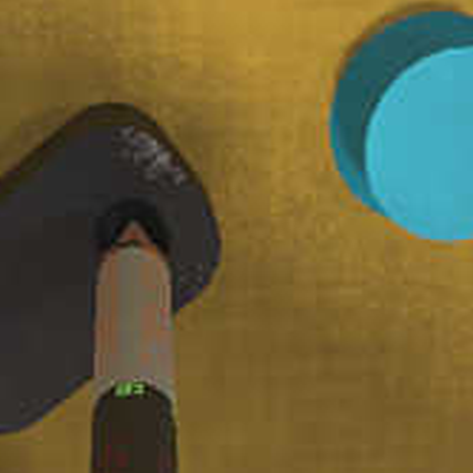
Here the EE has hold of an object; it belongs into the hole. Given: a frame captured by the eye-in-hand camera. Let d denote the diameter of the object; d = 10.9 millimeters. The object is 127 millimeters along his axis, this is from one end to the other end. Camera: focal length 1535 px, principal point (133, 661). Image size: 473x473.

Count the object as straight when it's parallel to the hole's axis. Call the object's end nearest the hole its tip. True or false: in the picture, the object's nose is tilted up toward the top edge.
True
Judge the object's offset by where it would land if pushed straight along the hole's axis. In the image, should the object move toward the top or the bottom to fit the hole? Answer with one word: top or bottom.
bottom
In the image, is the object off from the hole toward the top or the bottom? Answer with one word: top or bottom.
top
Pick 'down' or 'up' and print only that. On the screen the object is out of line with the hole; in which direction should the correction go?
down
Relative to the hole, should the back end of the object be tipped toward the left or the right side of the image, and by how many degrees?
Toward the right side, 2 degrees
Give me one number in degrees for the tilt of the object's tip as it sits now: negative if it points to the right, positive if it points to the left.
-2°
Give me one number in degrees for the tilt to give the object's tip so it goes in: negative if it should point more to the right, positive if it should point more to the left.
+2°
